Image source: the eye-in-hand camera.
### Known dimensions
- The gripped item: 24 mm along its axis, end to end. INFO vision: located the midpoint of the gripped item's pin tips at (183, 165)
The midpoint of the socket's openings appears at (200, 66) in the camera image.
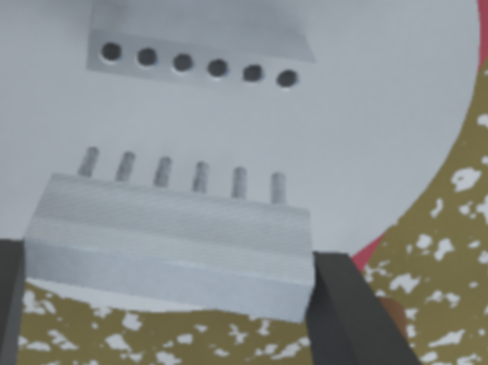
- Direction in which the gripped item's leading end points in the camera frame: [0.20, -0.58, 0.79]
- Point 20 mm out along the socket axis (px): (214, 149)
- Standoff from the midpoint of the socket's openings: 11.3 mm
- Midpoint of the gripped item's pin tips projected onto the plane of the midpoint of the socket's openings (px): (178, 119)
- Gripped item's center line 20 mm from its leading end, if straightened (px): (195, 268)
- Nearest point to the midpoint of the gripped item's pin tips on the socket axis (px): (207, 109)
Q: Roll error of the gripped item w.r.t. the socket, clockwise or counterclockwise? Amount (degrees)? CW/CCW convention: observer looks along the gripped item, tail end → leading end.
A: Counterclockwise, 7 degrees
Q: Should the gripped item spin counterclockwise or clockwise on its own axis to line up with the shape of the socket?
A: Clockwise
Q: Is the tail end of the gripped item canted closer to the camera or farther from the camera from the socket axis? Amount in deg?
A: Closer, 6 degrees
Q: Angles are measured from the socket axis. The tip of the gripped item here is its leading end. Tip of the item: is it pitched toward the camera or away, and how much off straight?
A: Away, 6°
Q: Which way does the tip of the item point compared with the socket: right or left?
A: Right
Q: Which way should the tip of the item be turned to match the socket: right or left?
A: Left
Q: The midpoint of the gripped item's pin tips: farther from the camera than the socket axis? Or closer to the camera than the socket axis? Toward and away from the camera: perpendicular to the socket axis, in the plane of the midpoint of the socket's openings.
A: Farther
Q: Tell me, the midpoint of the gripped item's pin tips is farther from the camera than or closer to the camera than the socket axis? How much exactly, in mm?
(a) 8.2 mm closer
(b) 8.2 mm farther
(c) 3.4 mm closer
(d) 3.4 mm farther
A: b
